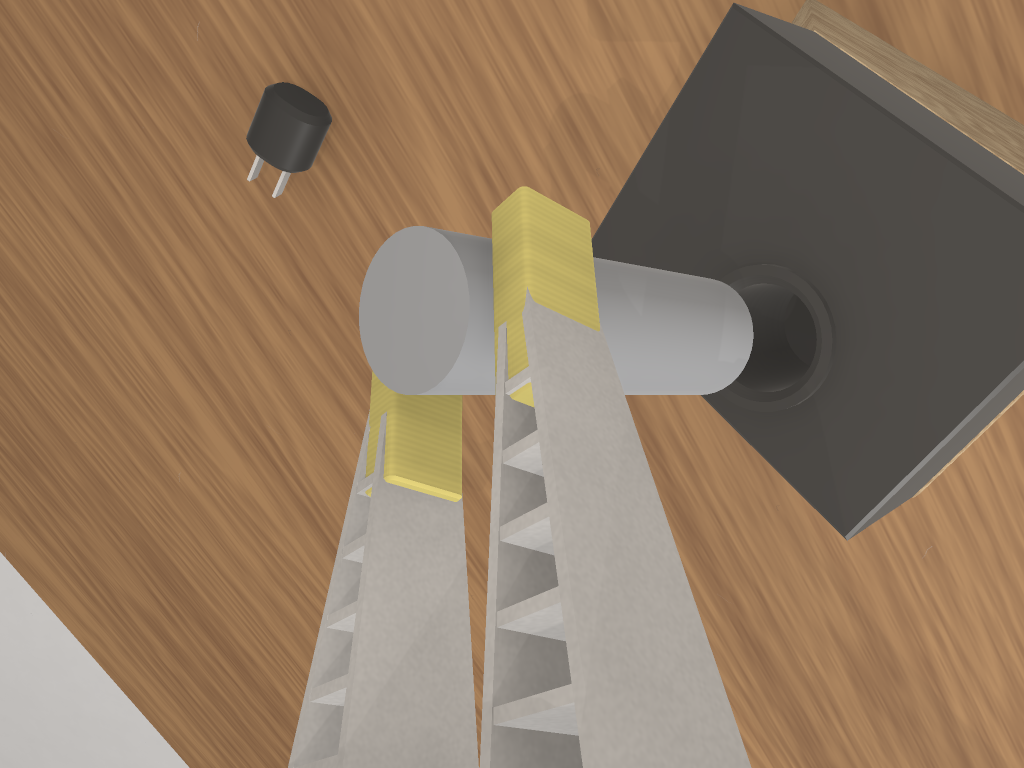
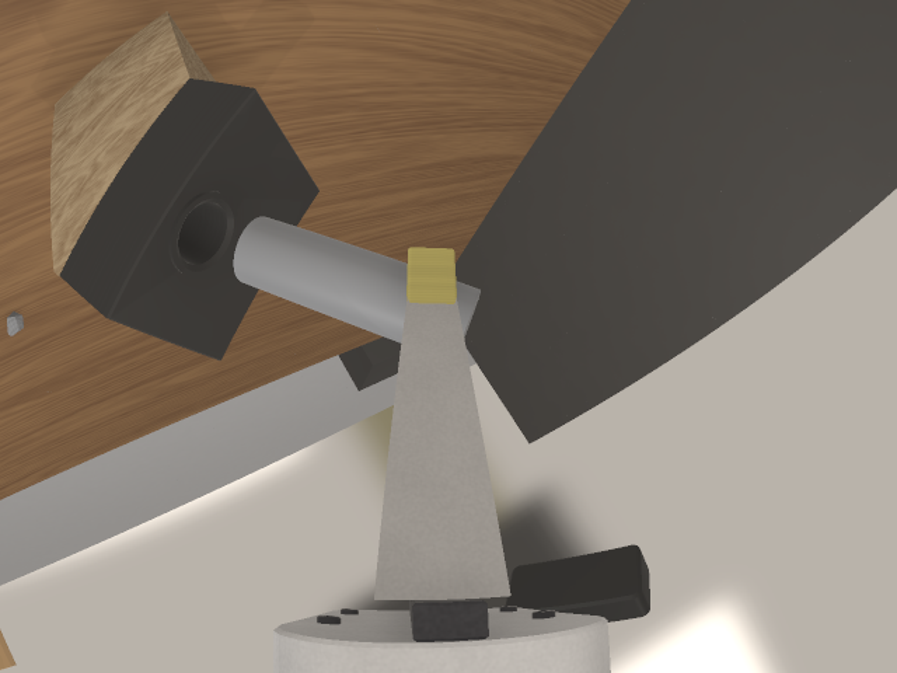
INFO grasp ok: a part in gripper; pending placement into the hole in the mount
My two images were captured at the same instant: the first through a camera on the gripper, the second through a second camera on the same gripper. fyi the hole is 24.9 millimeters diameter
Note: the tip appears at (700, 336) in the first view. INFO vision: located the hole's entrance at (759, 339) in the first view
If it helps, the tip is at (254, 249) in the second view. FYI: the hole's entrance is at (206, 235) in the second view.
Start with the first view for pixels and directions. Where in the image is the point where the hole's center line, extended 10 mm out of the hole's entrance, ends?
(738, 343)

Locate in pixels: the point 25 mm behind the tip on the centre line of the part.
(629, 330)

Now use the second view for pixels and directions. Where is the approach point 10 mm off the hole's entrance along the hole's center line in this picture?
(223, 243)

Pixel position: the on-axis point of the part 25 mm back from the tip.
(314, 271)

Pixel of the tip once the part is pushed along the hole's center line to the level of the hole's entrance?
(212, 230)

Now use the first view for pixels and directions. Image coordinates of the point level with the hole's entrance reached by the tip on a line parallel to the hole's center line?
(753, 326)

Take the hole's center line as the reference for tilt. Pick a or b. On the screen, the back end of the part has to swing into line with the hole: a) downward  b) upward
a

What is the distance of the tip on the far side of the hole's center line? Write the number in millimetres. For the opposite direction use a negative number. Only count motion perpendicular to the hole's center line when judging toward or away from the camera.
1.0

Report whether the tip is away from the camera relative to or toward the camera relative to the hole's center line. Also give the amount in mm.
1.0 mm away

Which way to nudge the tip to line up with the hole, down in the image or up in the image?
Down

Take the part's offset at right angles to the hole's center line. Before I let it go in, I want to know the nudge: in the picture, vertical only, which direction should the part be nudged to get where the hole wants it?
Down

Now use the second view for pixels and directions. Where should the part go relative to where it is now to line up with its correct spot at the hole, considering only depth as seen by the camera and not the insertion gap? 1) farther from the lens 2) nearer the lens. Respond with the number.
2

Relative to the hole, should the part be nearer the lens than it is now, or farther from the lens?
Nearer
